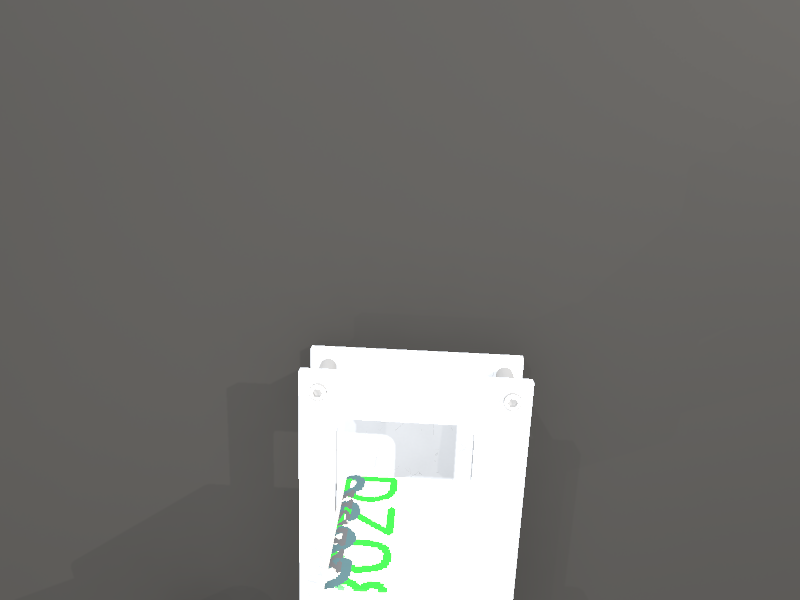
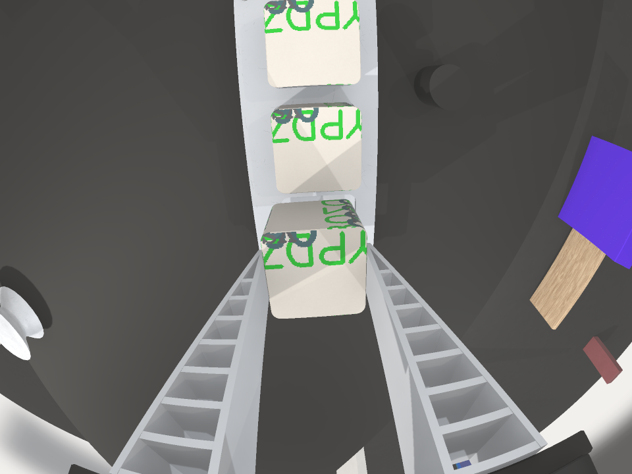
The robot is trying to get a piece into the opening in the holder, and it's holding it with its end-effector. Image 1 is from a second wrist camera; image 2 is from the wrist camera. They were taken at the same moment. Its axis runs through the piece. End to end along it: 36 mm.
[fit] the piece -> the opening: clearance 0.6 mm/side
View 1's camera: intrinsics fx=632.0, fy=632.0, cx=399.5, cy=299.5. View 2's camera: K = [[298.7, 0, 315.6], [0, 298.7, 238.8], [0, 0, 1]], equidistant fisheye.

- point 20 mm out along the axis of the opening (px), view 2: (321, 248)
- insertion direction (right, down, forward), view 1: [0.04, -0.26, 0.96]
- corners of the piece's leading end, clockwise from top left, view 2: (270, 203), (352, 198), (352, 270), (278, 275)
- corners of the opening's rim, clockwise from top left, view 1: (336, 418), (475, 426), (466, 547), (334, 539)
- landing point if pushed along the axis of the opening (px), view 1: (415, 498)

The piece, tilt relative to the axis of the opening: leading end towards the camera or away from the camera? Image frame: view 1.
towards

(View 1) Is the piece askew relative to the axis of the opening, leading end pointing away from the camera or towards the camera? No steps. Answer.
towards

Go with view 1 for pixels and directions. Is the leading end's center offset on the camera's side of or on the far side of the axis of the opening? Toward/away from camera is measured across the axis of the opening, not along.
far side

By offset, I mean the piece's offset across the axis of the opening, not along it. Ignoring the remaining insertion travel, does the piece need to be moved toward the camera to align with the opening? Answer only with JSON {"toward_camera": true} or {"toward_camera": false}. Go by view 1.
{"toward_camera": true}
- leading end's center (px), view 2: (313, 238)
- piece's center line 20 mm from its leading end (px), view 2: (314, 257)
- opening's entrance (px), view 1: (402, 484)
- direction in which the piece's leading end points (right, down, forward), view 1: [0.05, -0.36, 0.93]
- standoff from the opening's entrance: 18 mm
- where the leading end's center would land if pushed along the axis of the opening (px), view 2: (312, 222)
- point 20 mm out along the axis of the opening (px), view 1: (399, 527)
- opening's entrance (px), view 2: (319, 229)
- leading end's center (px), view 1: (413, 537)

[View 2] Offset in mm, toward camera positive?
5 mm

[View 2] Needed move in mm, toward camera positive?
-5 mm
